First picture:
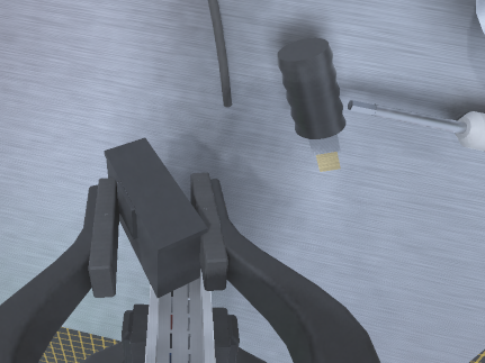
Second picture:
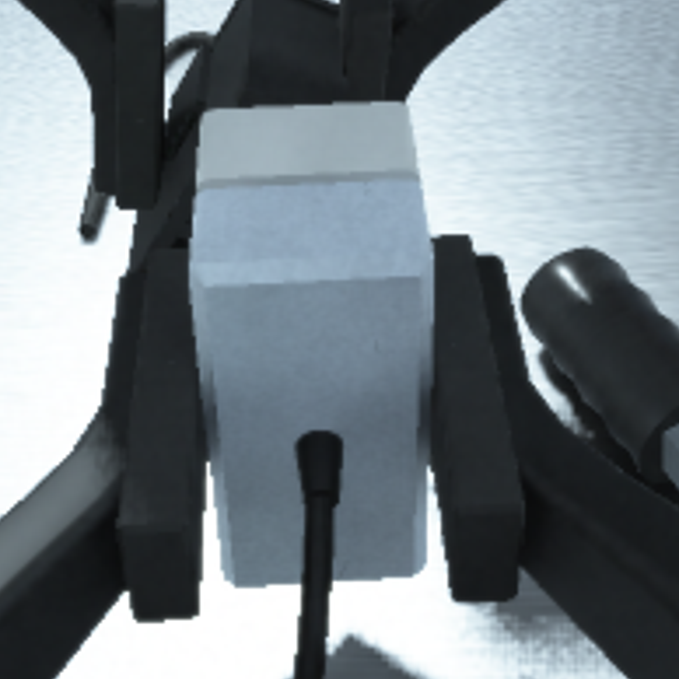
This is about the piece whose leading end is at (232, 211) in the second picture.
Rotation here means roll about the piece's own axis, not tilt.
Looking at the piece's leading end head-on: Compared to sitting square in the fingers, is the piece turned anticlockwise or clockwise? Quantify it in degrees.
23° clockwise
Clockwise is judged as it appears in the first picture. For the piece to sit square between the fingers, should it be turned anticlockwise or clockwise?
Clockwise
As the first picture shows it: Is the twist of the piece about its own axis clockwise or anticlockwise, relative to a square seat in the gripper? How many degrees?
23° anticlockwise
